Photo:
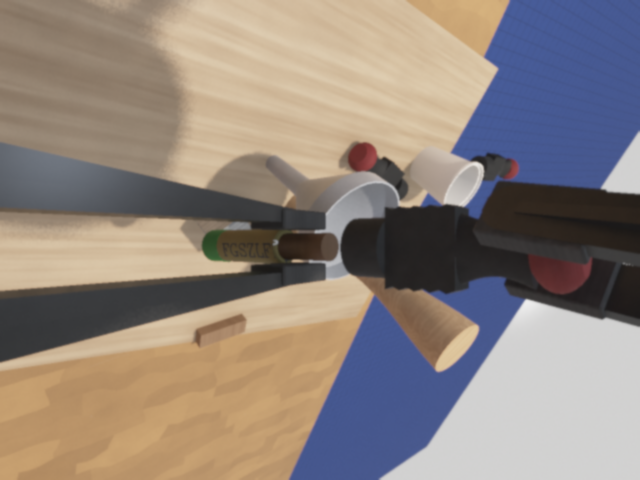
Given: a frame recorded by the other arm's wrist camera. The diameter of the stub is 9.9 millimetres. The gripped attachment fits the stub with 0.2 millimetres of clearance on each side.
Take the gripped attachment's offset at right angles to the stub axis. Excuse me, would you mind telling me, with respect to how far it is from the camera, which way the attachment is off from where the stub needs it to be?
Too far from the camera
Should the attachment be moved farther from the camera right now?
No
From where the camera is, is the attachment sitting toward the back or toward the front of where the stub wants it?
back
